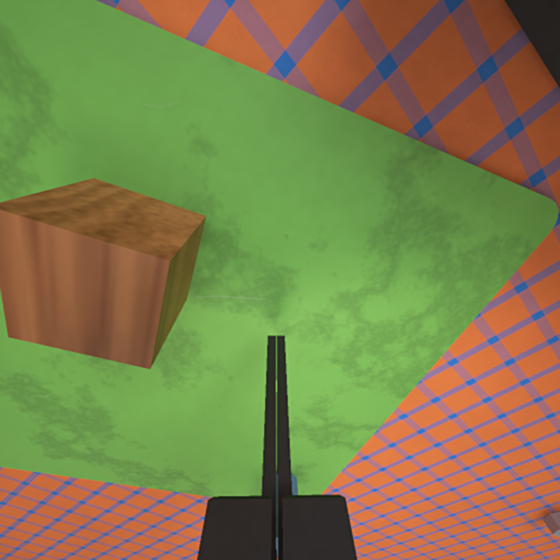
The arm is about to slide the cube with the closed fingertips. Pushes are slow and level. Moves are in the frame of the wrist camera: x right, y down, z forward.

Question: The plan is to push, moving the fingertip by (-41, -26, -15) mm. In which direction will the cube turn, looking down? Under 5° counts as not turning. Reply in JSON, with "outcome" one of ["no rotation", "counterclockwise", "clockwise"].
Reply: {"outcome": "no rotation"}
